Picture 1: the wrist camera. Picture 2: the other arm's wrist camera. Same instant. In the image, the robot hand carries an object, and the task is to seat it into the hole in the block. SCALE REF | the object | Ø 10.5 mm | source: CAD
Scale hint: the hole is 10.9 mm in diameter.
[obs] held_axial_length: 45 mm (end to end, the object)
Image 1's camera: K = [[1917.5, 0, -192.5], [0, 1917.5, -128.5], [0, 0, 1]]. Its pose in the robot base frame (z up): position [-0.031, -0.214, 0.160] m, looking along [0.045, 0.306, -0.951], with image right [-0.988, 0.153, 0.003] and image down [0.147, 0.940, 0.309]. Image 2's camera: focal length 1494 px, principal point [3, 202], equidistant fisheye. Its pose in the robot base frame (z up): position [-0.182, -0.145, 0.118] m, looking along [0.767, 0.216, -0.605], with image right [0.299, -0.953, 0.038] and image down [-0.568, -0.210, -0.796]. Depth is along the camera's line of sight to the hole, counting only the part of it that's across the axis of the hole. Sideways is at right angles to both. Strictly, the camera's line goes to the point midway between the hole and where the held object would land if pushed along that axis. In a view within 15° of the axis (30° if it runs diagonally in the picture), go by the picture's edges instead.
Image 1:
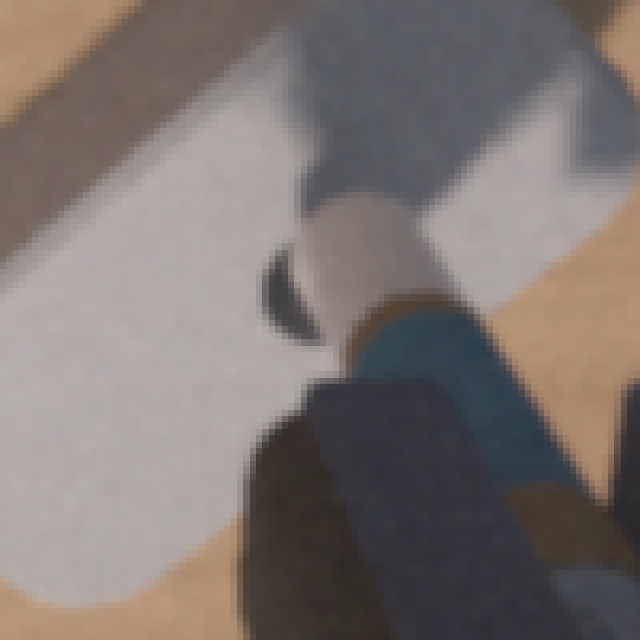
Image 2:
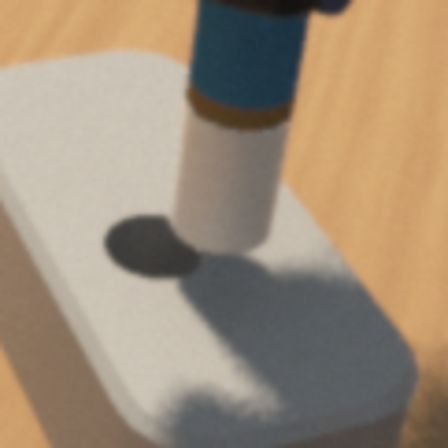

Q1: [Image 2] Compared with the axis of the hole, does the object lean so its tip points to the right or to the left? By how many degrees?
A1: 0.2° left
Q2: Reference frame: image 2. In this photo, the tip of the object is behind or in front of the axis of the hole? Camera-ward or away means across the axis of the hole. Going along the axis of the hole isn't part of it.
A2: In front
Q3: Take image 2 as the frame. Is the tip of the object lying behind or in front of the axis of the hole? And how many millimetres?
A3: 2 mm in front
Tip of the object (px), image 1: [356, 251]
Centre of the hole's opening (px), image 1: [327, 288]
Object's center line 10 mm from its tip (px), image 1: [395, 318]
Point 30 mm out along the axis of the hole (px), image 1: [444, 519]
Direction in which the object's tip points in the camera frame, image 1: [-0.01, -0.30, 0.95]
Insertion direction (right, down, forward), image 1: [0.00, -0.31, 0.95]
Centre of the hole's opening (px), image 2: [155, 246]
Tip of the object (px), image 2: [220, 224]
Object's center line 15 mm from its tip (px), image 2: [239, 100]
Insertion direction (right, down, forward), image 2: [-0.04, 0.80, 0.60]
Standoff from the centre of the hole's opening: 6 mm
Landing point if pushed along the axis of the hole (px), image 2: [213, 266]
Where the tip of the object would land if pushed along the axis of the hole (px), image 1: [337, 217]
